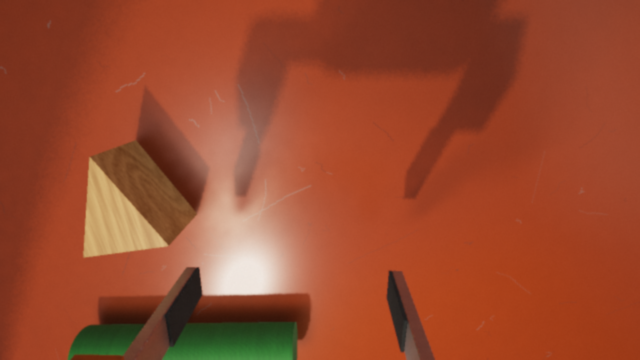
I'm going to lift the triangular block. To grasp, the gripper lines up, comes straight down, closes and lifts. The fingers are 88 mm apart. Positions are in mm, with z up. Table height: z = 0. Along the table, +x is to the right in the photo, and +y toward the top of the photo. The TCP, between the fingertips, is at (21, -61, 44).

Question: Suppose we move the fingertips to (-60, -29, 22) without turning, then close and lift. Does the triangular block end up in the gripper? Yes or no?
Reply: Yes

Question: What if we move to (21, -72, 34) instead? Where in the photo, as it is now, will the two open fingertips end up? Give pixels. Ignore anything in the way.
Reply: (210, 286) and (382, 289)

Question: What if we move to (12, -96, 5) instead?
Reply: (216, 291) and (358, 293)
